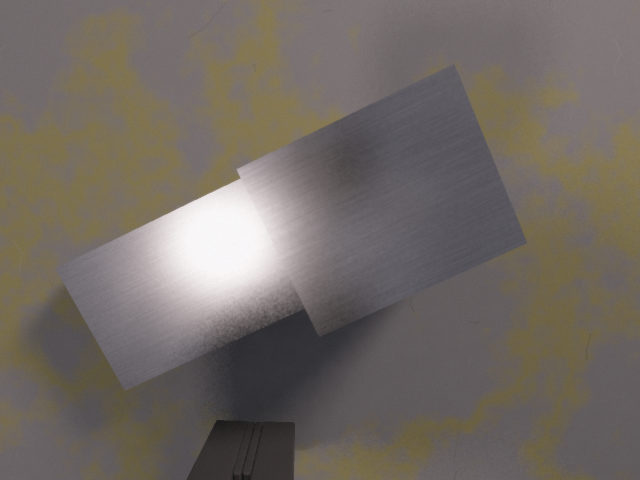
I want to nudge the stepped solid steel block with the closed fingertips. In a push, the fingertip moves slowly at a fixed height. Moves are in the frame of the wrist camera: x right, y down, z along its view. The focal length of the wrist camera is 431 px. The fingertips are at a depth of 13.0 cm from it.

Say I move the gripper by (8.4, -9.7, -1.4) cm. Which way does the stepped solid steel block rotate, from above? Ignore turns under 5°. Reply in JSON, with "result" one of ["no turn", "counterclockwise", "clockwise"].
{"result": "counterclockwise"}
